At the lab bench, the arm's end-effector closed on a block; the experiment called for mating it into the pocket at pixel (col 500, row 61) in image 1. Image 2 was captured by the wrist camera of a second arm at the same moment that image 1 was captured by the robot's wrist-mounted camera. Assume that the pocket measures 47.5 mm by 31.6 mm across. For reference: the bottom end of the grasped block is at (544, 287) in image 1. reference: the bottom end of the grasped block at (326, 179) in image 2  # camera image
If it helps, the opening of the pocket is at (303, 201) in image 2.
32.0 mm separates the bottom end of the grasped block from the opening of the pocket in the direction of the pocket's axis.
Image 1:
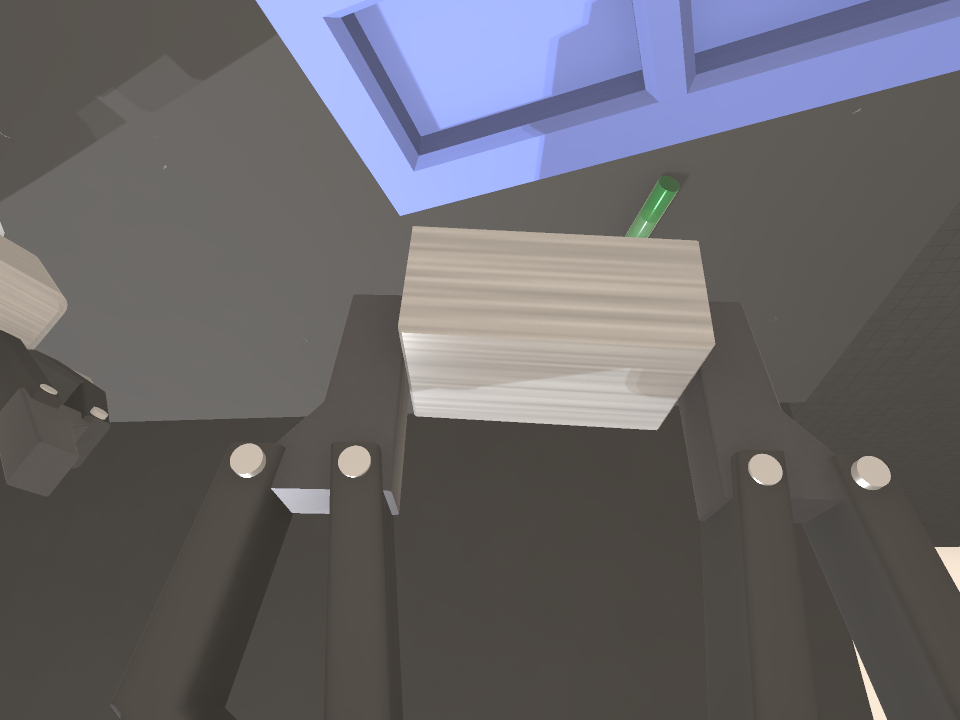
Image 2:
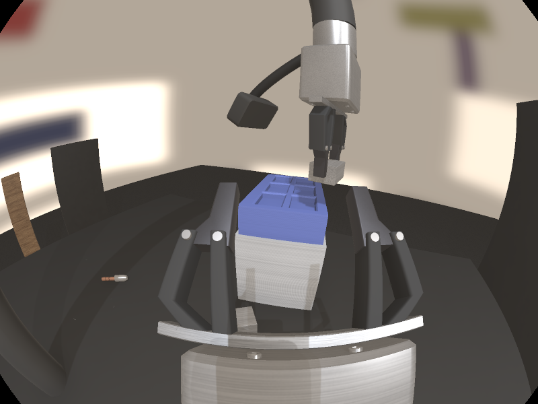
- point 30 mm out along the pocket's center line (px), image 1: (499, 180)
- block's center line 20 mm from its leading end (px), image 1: (544, 382)
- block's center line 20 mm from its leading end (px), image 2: (328, 162)
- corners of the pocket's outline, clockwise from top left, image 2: (292, 194), (315, 197), (316, 210), (288, 207)
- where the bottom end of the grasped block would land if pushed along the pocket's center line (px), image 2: (323, 204)
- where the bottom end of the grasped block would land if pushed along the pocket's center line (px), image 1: (539, 167)

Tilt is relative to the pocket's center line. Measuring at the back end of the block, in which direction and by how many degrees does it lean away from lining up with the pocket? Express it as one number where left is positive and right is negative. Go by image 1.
+2°

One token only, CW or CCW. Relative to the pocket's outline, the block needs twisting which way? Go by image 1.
CCW

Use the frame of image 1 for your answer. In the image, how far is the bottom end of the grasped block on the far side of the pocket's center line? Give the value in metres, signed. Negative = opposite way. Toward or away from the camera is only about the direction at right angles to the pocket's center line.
0.0247

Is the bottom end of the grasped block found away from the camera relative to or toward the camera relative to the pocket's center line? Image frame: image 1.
away

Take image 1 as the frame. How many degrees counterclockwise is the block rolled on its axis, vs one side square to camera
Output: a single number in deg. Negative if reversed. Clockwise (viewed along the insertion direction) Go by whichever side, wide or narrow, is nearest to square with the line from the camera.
-6

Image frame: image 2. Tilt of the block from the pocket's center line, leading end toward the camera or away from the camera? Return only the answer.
away
